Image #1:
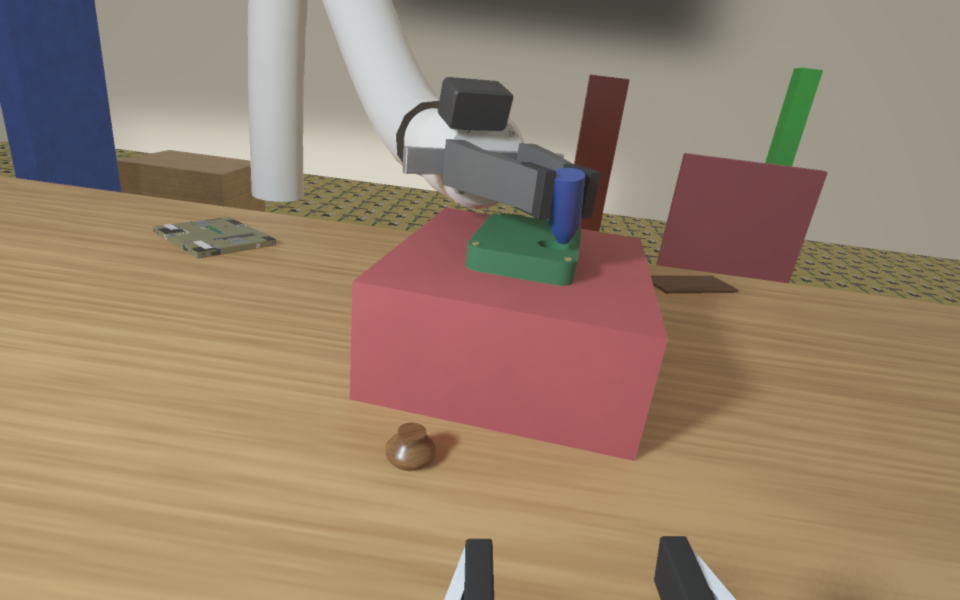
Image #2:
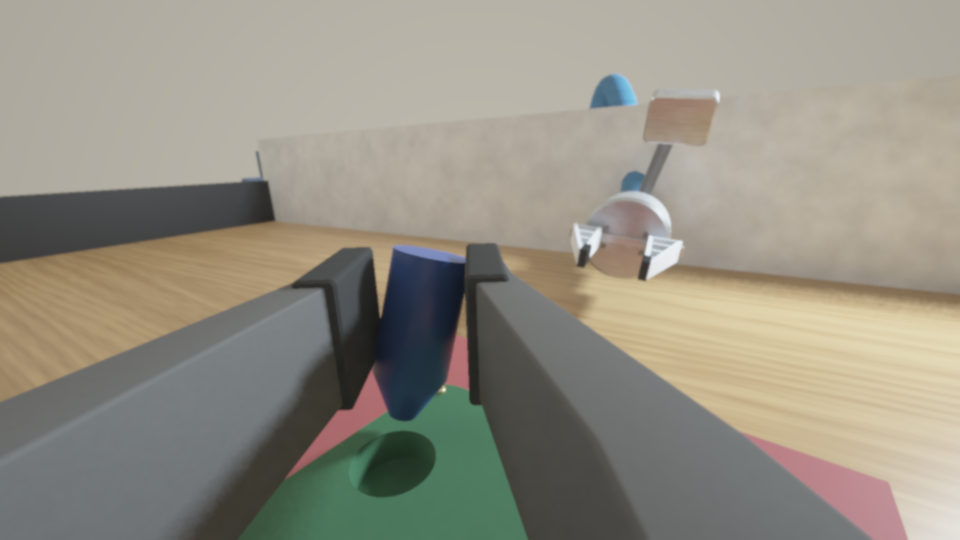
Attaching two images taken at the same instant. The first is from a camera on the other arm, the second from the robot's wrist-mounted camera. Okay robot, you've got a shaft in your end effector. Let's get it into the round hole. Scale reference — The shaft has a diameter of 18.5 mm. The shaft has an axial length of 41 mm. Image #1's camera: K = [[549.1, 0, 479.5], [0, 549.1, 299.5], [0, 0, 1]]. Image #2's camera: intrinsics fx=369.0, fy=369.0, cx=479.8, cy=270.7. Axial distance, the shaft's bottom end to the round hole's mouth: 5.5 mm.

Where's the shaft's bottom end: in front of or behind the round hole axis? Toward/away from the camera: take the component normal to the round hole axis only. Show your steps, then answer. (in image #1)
Image #1: tip at [563, 241], round hole at [553, 245]
Image #2: tip at [402, 413], round hole at [393, 460]
Let g be the gap along the axis, d the offset away from image #1's camera, and s the offset to the right in image #1
s ≈ 5.1 mm
In image #1 it looks 3.0 mm out along the axis: 0.96 g + 0.27 d = 3.0
In image #2 it looks 3.5 mm across the axis (right is positive): -0.8 d - 0.59 s = 3.5
Solving: g = 5.4 mm, d = -8.1 mm
Final answer: in front
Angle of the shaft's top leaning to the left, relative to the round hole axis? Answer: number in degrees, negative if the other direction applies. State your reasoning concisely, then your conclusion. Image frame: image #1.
Tip at [563, 241]
30 mm back along its center line: [566, 193]
If it were straight, that would be at [572, 189]
The difference has a component of 5.3 px to the left
At about 1.82 px/mm, that's 5.3 / 1.82 = 2.9 mm
Its top leans asin(2.9 / 30) = 6° that way, so its tip points to the right
Final answer: 6
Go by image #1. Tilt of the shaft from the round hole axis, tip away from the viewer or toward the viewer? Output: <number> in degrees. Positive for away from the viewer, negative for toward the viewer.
15
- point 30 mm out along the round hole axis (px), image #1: [562, 195]
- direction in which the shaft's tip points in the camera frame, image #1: [0.03, 0.81, 0.59]
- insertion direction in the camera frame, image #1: [-0.11, 0.92, 0.38]
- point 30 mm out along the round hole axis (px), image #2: [380, 342]
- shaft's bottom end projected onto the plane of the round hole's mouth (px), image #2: [404, 431]
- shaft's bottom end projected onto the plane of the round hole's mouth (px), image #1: [561, 250]
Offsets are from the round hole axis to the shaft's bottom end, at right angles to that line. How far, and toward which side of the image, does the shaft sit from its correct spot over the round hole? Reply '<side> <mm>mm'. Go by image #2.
right 3.3mm
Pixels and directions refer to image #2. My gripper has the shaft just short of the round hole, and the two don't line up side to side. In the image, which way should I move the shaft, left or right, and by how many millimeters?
Left, 3.3 mm
